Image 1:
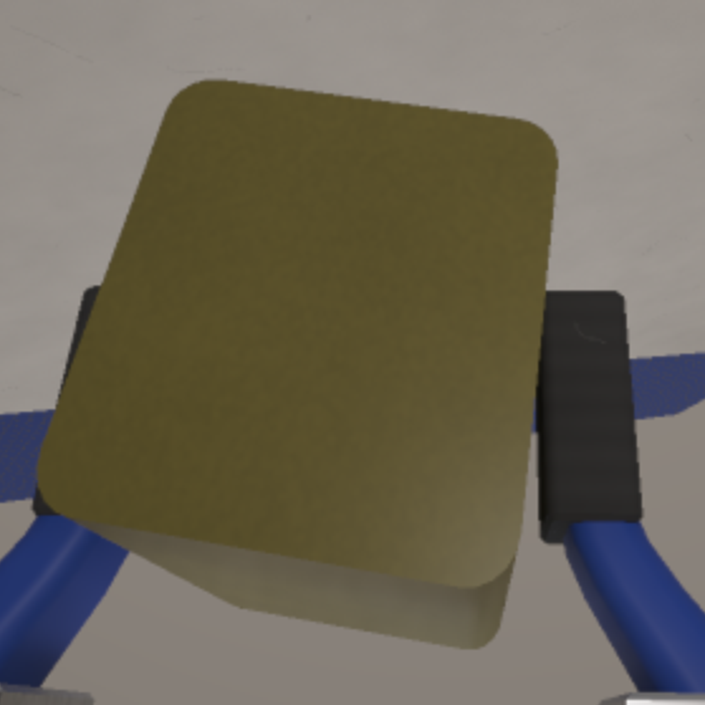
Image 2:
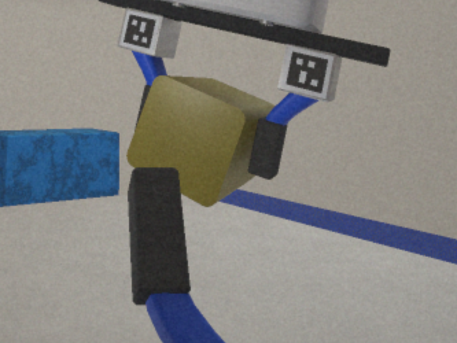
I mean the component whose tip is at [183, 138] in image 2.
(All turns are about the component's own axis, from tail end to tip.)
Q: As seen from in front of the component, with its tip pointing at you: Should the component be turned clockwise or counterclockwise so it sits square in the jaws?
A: Counterclockwise
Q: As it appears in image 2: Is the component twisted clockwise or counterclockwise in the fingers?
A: Clockwise
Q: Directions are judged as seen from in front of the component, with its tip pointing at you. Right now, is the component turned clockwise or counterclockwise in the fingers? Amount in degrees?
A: Clockwise, 8°
